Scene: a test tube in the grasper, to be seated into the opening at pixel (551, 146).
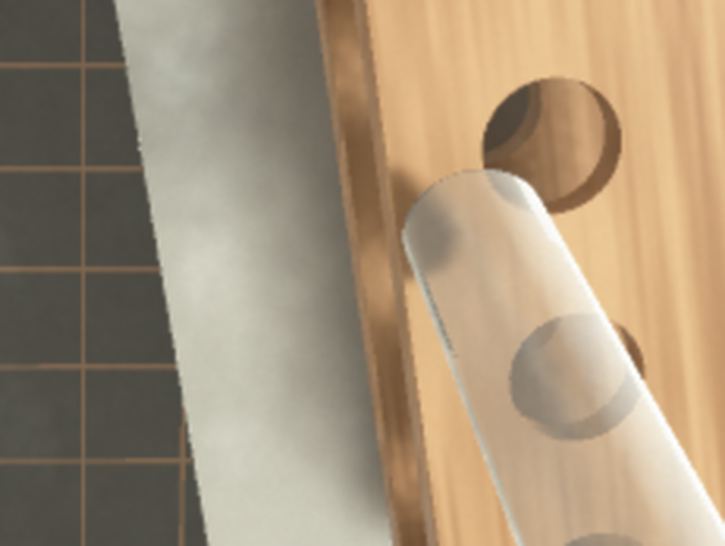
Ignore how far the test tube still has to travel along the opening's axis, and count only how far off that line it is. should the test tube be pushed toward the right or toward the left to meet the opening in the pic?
toward the right

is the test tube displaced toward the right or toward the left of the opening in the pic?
toward the left

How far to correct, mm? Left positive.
-10 mm

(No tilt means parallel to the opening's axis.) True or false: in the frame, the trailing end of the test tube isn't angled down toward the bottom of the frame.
False

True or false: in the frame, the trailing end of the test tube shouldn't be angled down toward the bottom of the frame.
True

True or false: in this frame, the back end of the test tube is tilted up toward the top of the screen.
False

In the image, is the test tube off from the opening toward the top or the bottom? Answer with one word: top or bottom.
bottom

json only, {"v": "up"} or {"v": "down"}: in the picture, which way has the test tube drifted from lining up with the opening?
{"v": "down"}

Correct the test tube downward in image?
No
